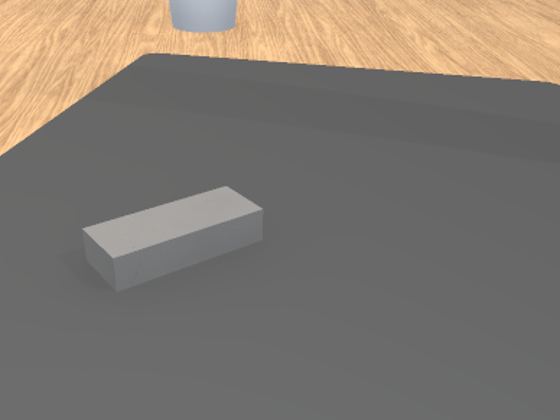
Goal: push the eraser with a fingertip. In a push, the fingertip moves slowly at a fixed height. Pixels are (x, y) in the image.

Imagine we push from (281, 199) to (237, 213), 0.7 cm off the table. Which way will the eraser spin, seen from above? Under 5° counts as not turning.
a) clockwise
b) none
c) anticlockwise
b
